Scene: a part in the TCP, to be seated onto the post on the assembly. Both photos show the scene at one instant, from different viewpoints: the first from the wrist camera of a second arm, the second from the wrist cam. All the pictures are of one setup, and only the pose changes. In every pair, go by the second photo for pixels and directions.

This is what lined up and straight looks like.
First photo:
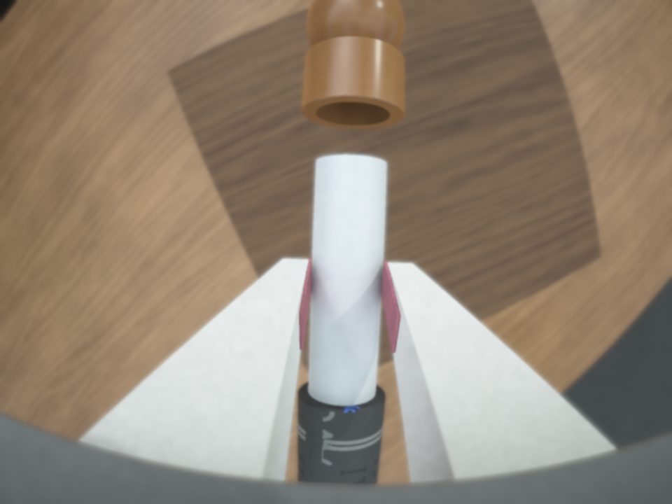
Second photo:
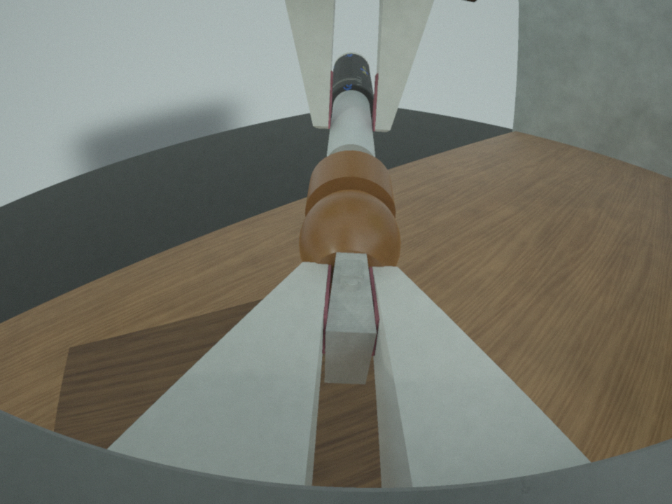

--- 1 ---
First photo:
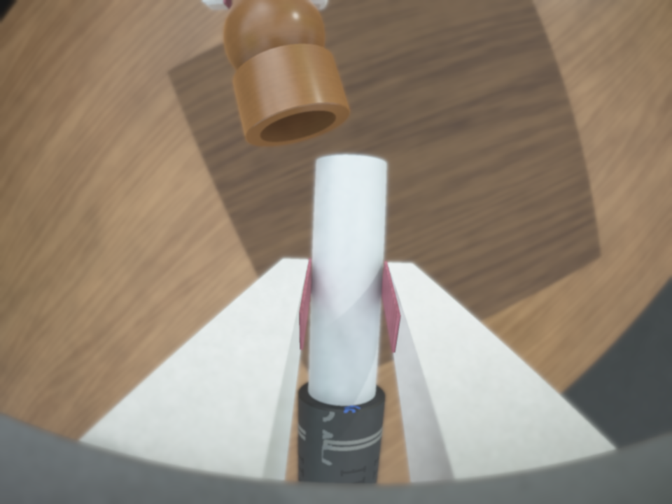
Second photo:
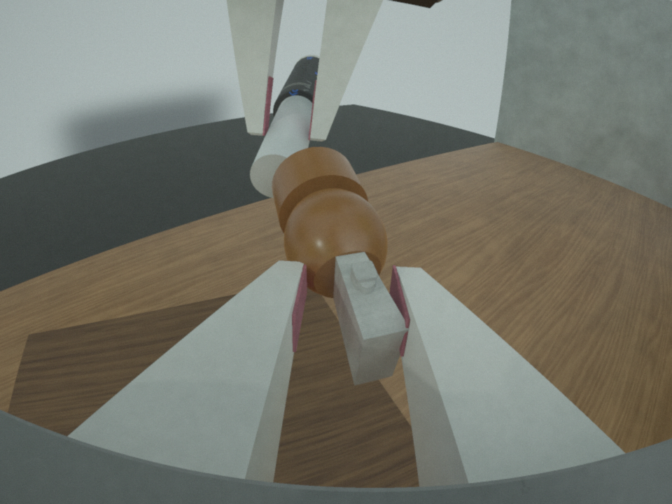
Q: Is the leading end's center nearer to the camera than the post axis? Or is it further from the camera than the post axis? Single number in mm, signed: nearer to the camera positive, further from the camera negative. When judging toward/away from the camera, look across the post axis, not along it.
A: 6.9

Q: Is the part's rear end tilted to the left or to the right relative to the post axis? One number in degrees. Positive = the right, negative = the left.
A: 17
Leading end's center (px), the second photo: [312, 182]
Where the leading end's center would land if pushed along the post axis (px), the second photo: [314, 170]
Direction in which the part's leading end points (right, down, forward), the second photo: [-0.26, -0.70, 0.67]

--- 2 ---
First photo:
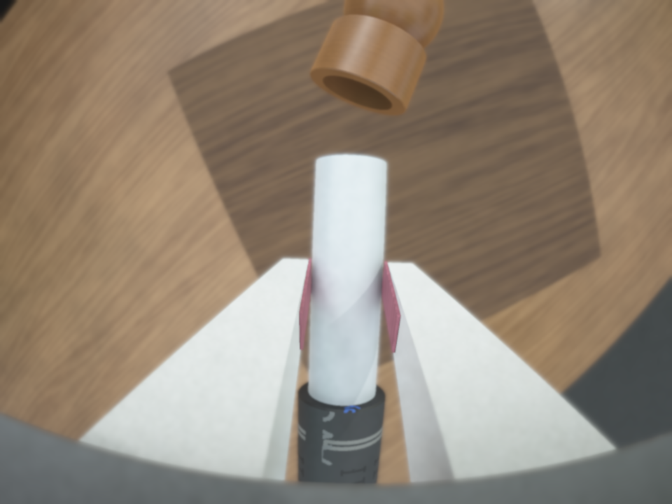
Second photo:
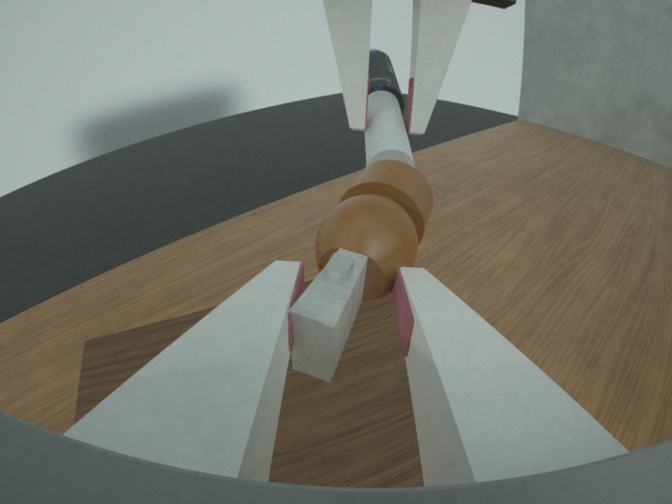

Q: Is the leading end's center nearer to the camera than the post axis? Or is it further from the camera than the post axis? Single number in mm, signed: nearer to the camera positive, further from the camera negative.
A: 1.9

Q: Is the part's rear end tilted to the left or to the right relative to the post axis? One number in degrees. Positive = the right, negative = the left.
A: -18
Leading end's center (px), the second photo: [393, 196]
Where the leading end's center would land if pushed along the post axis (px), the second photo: [389, 166]
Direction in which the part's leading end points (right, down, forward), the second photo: [0.37, -0.59, 0.71]

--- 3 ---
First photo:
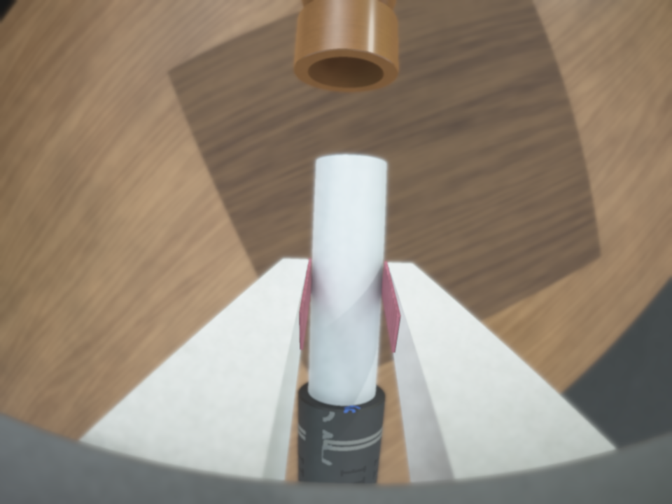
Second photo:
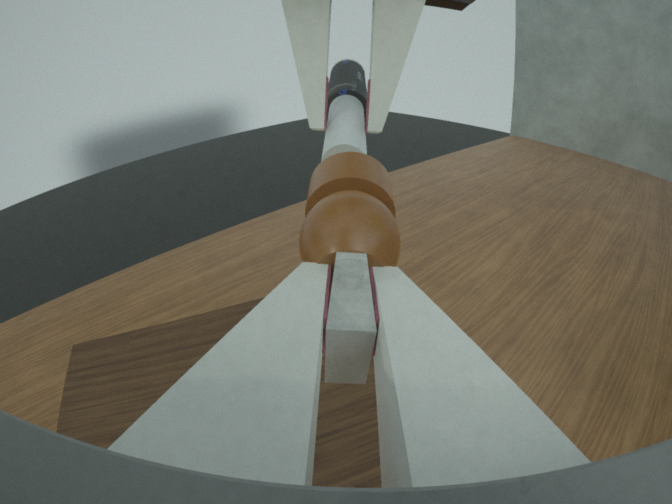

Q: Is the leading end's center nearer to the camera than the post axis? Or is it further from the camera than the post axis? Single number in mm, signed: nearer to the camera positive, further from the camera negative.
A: 4.6

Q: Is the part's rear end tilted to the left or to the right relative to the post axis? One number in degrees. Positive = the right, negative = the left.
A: 0
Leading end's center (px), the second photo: [350, 187]
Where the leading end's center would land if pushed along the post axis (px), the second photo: [350, 155]
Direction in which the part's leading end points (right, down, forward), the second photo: [0.04, -0.67, 0.74]
